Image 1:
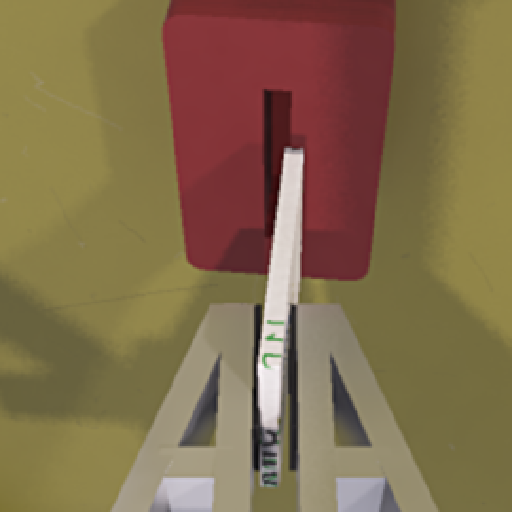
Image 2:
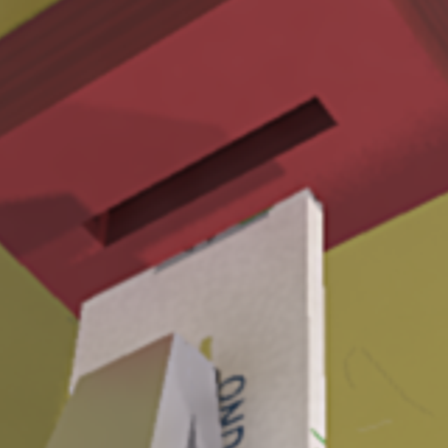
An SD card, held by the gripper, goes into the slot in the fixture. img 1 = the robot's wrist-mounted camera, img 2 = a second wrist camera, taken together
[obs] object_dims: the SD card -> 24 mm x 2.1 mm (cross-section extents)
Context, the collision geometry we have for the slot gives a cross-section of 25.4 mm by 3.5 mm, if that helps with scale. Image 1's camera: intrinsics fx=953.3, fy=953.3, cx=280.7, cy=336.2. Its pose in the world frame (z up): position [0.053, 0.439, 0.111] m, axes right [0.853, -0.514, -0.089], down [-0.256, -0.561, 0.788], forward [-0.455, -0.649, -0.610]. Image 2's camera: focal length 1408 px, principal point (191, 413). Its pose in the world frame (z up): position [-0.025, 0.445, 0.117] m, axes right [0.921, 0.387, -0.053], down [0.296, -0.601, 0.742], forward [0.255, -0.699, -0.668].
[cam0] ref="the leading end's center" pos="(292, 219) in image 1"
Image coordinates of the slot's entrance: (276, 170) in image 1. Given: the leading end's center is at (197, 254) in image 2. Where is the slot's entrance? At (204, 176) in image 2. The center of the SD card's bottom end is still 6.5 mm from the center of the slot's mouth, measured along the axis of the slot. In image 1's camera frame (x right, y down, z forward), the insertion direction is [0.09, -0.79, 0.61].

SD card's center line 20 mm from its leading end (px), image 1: (279, 344)
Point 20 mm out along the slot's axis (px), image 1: (261, 286)
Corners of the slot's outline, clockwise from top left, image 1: (262, 89), (291, 91), (289, 239), (263, 237)
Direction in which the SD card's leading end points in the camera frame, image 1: [0.09, -0.79, 0.61]
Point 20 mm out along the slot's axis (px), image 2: (192, 335)
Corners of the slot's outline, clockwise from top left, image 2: (80, 223), (316, 95), (338, 124), (104, 248)
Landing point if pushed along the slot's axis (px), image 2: (201, 206)
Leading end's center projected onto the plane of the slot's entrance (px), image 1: (297, 184)
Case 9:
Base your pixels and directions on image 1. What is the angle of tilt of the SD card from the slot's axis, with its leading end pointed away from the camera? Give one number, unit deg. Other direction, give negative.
0.1
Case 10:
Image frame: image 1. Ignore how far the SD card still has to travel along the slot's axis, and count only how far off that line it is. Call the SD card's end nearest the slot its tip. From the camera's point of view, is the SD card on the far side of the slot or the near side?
The far side
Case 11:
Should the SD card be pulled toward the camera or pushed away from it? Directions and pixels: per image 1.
pulled
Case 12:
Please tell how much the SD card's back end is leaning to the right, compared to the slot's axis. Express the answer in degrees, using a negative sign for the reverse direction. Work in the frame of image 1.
0.1
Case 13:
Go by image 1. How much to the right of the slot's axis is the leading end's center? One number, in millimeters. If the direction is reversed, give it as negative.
2.9
